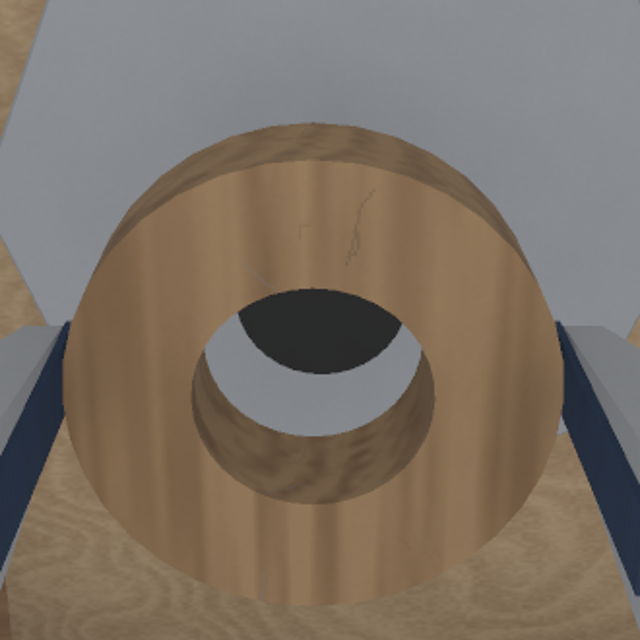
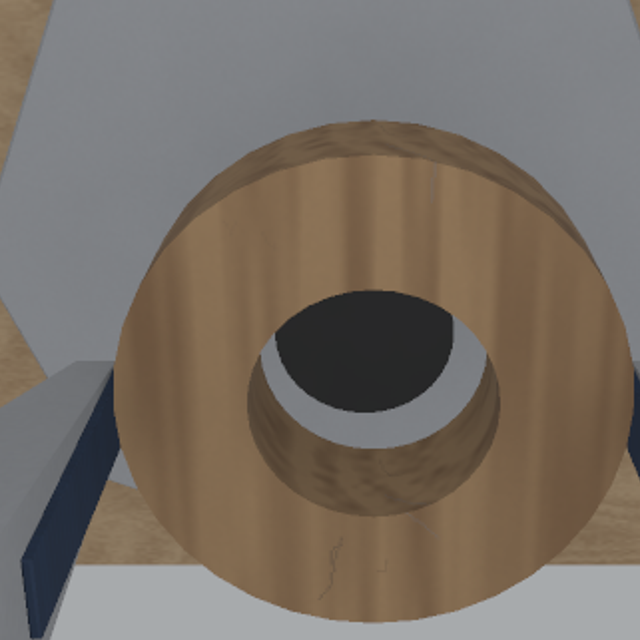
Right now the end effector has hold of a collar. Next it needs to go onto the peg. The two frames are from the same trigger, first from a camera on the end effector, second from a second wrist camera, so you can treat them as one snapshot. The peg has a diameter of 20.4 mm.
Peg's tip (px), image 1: (322, 294)
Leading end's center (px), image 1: (313, 340)
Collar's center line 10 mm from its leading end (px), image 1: (313, 383)
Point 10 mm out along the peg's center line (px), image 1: (322, 328)
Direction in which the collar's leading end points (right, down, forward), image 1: [0.00, -0.36, 0.93]
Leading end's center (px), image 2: (373, 348)
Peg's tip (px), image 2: (364, 334)
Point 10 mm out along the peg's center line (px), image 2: (363, 375)
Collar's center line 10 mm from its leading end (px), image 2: (373, 390)
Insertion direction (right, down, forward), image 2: [0.00, -0.39, 0.92]
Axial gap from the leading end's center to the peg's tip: 8.1 mm
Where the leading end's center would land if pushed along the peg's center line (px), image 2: (373, 316)
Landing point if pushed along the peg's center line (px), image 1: (313, 313)
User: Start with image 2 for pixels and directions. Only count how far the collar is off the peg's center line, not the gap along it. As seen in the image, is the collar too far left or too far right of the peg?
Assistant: Too far right
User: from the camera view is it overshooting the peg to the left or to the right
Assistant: to the right
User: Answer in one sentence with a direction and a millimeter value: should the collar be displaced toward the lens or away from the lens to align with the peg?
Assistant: It should be displaced 2.3 mm away from the lens.
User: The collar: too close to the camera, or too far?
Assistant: Too close
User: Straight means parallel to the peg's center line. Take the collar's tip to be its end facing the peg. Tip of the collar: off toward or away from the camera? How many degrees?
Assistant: Away, 2°
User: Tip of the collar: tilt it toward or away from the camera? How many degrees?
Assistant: Toward, 2°
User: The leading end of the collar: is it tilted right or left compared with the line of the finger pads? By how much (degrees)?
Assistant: 0°
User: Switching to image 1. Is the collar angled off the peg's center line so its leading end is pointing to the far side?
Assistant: No
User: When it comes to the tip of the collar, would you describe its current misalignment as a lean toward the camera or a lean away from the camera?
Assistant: Toward
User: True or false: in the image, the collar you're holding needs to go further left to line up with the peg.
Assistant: False
